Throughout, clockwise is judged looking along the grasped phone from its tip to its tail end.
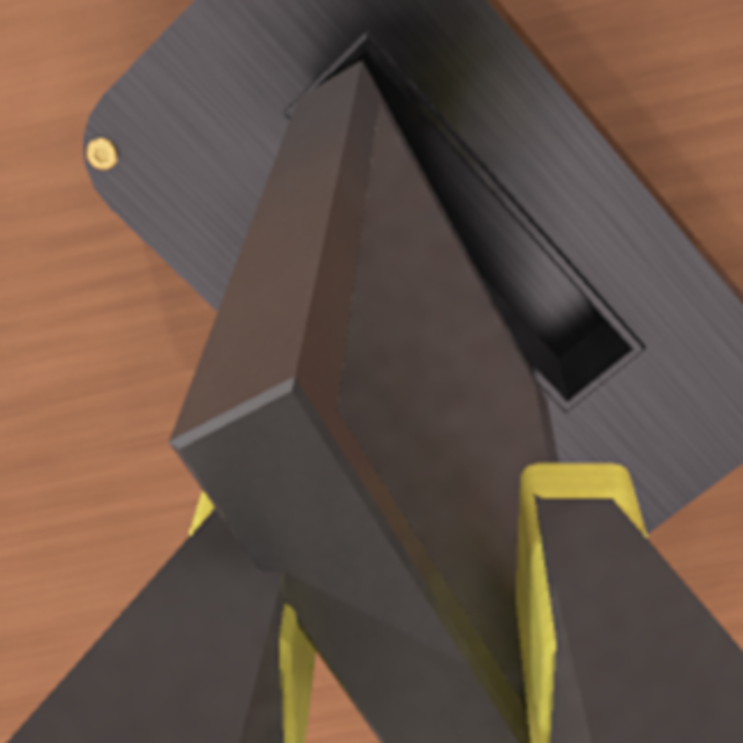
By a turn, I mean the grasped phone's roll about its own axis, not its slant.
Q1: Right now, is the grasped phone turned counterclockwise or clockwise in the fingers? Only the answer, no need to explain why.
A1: Clockwise
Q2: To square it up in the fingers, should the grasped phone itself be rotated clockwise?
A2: No
